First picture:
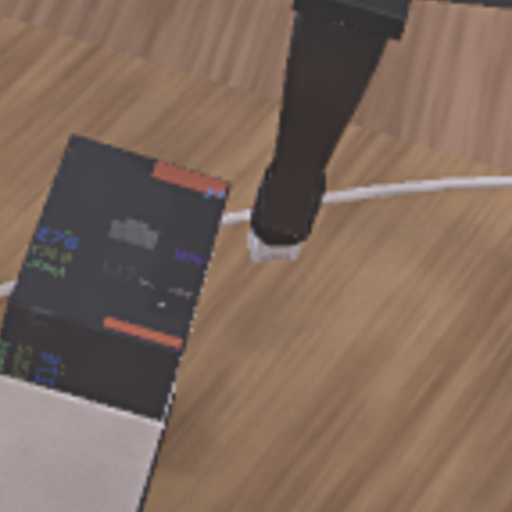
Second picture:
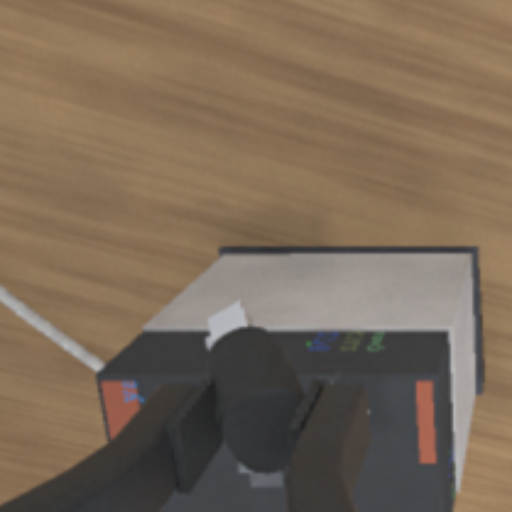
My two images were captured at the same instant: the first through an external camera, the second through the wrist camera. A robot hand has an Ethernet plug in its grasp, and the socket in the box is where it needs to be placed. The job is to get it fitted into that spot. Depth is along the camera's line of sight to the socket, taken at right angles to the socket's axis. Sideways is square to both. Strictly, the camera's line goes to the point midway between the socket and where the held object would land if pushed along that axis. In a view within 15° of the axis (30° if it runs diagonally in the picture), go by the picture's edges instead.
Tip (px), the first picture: (272, 249)
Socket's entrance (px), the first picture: (133, 234)
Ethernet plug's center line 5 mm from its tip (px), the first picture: (275, 240)
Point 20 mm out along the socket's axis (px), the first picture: (150, 173)
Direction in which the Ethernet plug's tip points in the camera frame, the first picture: [-0.21, 0.40, 0.89]
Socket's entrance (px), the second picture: (264, 462)
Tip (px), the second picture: (238, 333)
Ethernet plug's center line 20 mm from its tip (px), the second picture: (252, 377)
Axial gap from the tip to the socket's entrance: 9.8 mm
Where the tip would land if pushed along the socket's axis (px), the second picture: (255, 313)
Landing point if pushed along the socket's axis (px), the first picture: (262, 278)

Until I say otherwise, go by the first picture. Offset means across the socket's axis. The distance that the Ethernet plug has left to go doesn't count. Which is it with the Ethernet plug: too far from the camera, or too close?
Too close to the camera, 1.4 mm.

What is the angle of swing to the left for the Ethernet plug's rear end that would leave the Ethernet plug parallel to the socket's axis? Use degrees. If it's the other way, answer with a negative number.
-1

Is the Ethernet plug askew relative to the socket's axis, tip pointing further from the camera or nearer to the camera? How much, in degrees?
Further, 26 deg

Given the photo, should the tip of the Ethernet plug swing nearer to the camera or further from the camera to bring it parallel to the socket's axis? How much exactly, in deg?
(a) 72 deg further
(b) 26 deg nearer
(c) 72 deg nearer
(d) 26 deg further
b

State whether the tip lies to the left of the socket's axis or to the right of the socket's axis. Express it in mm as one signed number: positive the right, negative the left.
34.6

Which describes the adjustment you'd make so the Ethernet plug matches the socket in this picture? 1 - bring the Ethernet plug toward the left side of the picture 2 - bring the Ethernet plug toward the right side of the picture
1

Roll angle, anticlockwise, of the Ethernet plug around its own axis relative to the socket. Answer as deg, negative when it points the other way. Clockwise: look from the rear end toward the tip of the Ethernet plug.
23

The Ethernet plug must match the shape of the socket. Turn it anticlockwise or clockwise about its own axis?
Clockwise

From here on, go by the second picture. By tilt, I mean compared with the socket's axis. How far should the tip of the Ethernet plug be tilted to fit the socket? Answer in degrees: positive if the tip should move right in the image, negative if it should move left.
+21°
